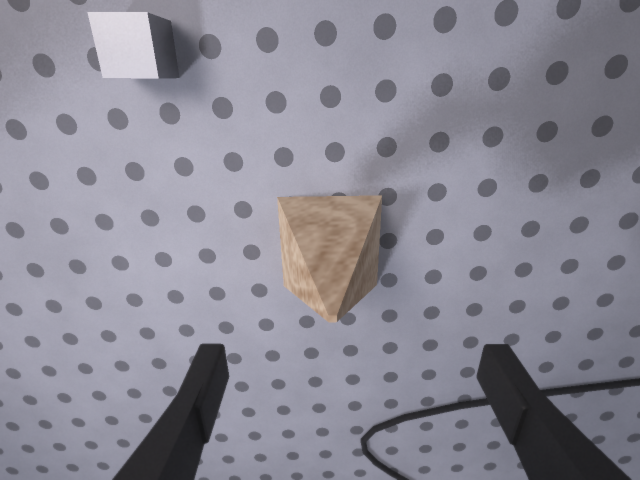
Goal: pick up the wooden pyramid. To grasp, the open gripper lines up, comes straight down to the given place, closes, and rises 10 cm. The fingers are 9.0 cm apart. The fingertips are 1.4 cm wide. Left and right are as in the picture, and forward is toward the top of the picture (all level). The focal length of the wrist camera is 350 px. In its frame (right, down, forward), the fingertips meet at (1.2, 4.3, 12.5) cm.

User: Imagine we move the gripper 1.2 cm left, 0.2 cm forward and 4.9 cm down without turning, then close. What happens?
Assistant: It's held firmly, and lifts cleanly.

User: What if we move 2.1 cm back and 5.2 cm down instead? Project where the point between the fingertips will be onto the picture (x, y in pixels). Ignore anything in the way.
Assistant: (343, 317)

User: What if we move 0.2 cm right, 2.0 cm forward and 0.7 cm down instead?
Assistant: (360, 301)

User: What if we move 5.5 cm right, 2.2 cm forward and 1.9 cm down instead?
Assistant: (496, 280)

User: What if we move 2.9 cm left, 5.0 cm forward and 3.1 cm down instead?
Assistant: (276, 199)
